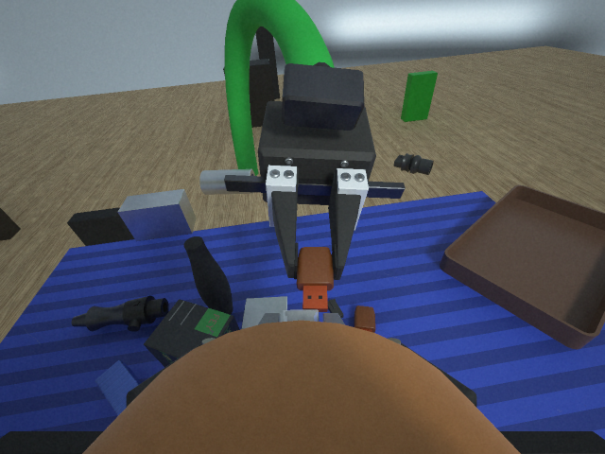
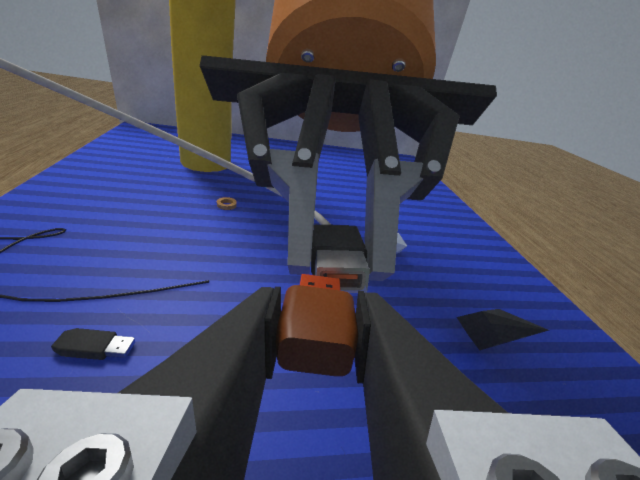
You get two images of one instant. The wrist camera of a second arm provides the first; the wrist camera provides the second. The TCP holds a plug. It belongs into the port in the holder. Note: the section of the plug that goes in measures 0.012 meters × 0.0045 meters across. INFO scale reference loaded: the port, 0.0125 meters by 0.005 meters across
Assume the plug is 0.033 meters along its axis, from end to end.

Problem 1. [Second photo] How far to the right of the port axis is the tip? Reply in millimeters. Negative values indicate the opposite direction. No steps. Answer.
-7.2
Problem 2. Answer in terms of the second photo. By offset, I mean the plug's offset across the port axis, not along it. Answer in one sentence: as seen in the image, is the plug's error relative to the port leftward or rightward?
Its error is leftward.
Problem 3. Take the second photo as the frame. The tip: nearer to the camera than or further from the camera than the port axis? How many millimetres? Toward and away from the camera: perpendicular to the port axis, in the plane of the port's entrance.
Nearer, 1.2 mm
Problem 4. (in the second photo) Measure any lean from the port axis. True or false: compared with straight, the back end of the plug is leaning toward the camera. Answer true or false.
true
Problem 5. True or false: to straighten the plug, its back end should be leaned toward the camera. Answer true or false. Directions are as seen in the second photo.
false
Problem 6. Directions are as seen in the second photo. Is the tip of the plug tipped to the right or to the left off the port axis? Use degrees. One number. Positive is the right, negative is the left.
2.9
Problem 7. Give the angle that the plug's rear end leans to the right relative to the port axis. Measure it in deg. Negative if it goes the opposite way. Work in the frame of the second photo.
-2.9
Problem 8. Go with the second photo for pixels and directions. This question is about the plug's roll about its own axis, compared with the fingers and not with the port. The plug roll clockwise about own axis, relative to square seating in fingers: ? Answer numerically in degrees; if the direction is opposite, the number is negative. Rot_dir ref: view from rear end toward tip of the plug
5.2
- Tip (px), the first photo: x=315, y=310
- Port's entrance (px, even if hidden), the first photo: x=300, y=313
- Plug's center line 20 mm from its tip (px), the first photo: x=315, y=272
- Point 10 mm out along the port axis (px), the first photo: x=299, y=293
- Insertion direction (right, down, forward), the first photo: [0.03, 0.78, -0.63]
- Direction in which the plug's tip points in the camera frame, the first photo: [-0.02, 0.79, -0.61]
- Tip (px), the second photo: x=319, y=282
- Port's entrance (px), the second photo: x=342, y=280
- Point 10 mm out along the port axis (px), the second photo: x=345, y=297
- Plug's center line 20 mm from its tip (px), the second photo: x=317, y=320
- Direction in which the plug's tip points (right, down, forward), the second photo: [0.02, -0.36, 0.93]
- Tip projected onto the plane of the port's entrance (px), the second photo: x=319, y=280
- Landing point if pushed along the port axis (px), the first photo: x=315, y=313
